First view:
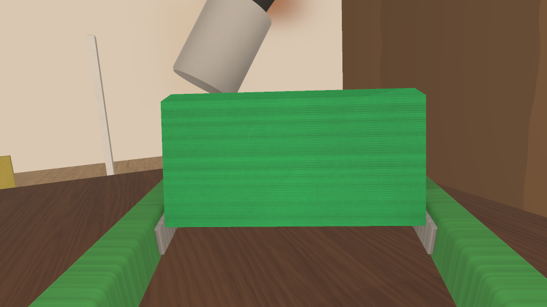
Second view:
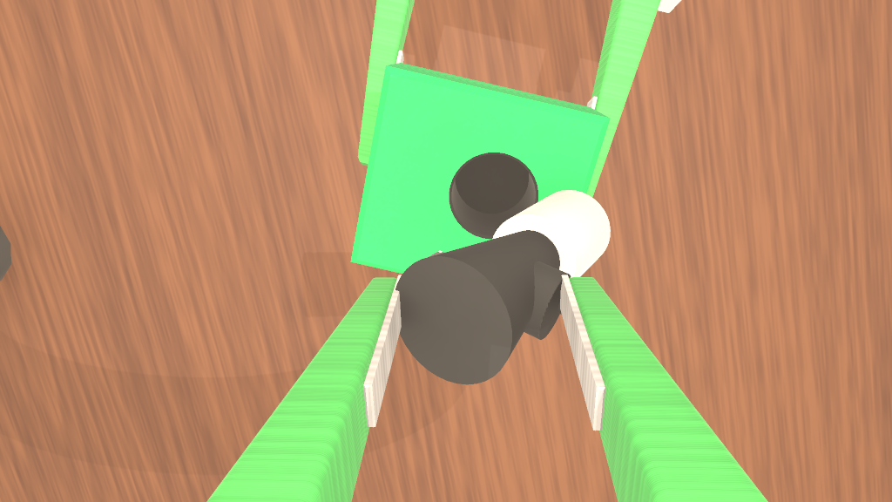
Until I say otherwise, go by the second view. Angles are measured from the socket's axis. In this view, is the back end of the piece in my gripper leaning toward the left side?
Yes

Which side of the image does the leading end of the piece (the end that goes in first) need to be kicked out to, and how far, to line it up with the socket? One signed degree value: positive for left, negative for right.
26°

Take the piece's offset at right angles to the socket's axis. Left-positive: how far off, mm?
-14 mm

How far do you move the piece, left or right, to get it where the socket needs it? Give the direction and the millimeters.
14 mm left

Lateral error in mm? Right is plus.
14 mm

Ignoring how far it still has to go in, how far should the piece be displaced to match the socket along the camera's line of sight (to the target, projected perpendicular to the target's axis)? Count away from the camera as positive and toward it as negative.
-11 mm

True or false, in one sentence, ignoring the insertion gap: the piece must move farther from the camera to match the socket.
False, it must not move farther from the camera.

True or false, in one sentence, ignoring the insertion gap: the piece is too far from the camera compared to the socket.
True, it is too far from the camera.
